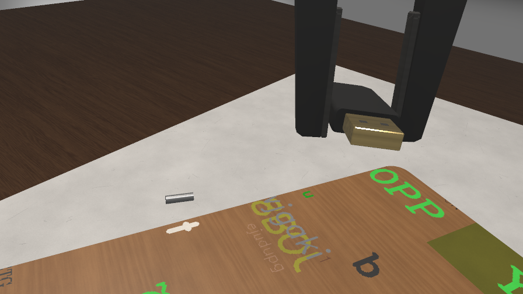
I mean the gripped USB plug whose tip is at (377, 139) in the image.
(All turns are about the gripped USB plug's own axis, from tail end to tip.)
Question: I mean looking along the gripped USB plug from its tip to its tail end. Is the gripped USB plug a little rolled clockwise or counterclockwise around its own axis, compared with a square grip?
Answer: Clockwise
